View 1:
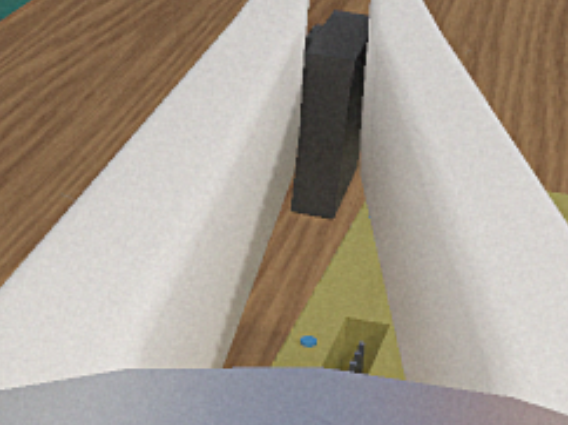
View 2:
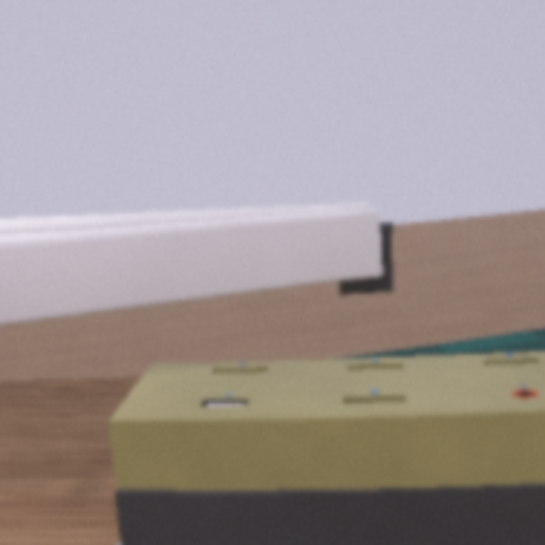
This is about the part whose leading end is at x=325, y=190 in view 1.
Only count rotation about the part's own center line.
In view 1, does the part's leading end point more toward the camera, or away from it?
Away

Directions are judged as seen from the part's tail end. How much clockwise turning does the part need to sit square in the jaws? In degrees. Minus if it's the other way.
-9

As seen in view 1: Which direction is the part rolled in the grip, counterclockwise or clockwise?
Clockwise

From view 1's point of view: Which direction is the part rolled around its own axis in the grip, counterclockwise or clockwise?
Clockwise

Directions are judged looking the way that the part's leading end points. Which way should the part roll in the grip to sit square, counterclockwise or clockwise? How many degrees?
9° counterclockwise
